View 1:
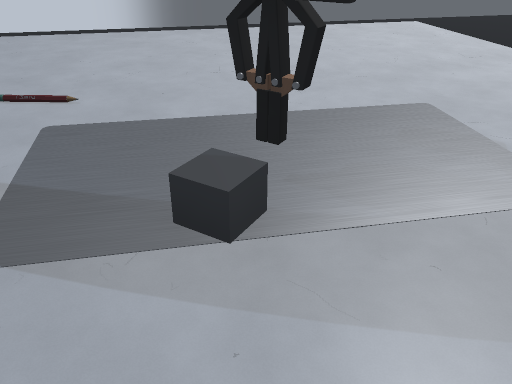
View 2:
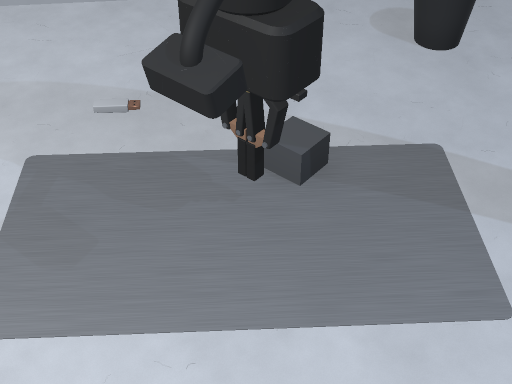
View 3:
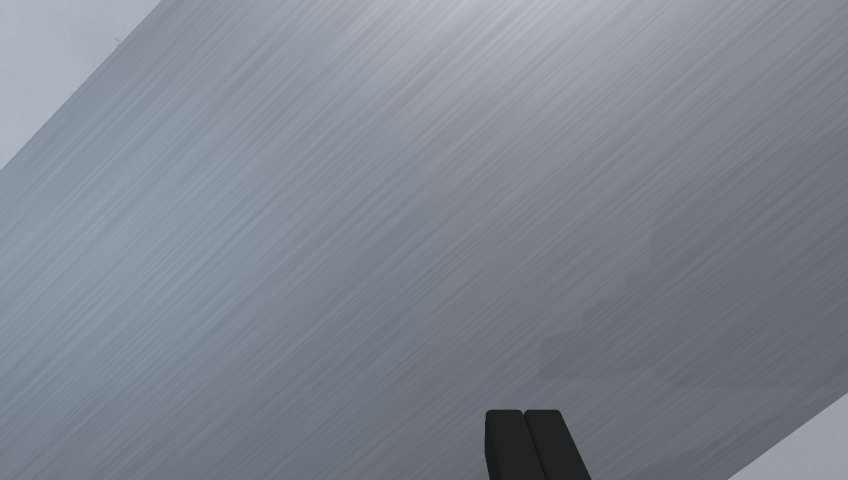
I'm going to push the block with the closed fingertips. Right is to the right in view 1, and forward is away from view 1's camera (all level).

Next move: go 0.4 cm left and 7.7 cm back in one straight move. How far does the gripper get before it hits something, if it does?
About 4.2 cm
